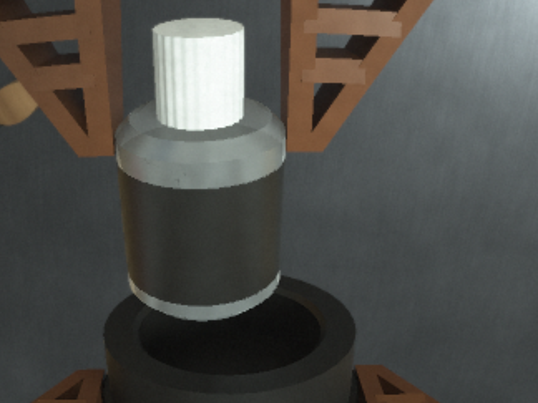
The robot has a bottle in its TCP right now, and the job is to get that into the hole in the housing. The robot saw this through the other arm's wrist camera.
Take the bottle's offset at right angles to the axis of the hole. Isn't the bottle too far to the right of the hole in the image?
No
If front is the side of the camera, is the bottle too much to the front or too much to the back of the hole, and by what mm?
Too much to the back, 1.9 mm.
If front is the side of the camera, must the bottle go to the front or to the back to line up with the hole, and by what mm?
To the front, 1.9 mm.
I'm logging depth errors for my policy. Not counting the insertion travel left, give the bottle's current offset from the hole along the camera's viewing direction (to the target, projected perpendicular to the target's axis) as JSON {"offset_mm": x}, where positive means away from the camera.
{"offset_mm": 1.9}
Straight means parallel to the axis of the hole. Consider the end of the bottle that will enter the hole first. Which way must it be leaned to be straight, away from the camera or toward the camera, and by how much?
Toward the camera, 9°
